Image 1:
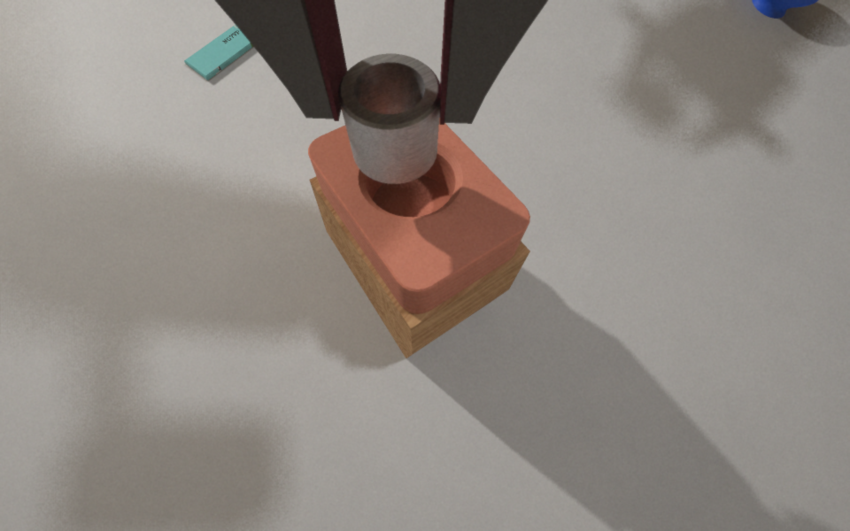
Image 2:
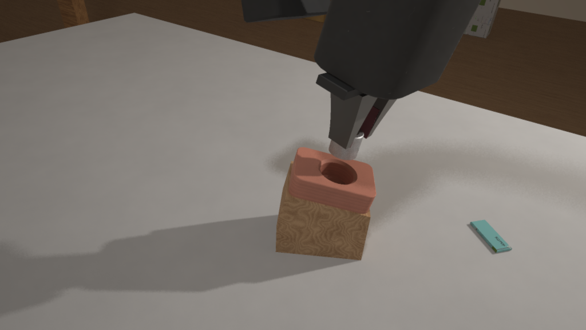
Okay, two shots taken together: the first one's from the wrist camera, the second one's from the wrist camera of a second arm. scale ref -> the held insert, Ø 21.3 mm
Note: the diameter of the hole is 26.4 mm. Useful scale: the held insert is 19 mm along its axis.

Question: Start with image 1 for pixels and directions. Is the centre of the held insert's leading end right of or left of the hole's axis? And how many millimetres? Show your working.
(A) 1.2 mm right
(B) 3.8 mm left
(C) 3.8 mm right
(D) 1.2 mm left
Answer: Leading end at [395, 148], hole at [410, 175]
Gap along the axis ≈ 14.2 mm
Pushed straight in, it lands at [398, 185]
Its miss has a component of 13.2 px left
Scale that way ≈ 3.47 px/mm
Offset = 13.2 / 3.47 = 3.8 mm
Answer: B

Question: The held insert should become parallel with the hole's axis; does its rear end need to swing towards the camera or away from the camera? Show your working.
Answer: Leading end at [395, 148]
10 mm back along its center line: [392, 118]
If it were straight, that would be at [392, 116]
The difference has a component of 2.1 px towards the camera
At about 3.13 px/mm, that's 2.1 / 3.13 = 0.7 mm
Its rear end leans asin(0.7 / 10) = 4° that way, so its leading end points away from the camera
Answer: Away

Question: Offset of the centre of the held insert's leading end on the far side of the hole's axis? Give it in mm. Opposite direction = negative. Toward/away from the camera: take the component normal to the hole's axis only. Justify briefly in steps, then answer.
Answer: Image 1: leading end at [395, 148], hole at [410, 175]
Image 2: leading end at [342, 152], hole at [338, 171]
Let g be the gap along the axis, d the offset away from image 1's camera, and s the offset to the right in image 1
s ≈ -3.8 mm
In image 1 it looks 6.6 mm out along the axis: 0.65 g + 0.76 d + 0.02 s = 6.6
In image 2 it looks 14.4 mm out along the axis: 0.83 g - 0.16 d - 0.53 s = 14.4
Solving: g = 14.3 mm, d = -3.4 mm
Answer: -3.4
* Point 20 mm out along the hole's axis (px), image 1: [409, 120]
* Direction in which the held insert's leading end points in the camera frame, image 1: [-0.01, 0.39, 0.92]
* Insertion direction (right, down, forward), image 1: [-0.01, 0.45, 0.89]
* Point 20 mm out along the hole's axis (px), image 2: [346, 149]
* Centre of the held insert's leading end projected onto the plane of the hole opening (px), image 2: [336, 167]

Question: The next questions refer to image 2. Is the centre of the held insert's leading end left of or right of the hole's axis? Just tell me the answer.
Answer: Left

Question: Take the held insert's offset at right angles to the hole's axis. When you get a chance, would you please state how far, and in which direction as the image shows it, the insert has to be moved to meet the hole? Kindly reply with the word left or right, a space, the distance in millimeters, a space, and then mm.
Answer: right 2.0 mm

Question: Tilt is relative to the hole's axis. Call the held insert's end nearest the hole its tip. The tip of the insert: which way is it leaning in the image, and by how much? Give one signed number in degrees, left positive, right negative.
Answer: -4°

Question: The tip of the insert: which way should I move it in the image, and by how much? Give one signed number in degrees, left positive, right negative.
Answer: 4°
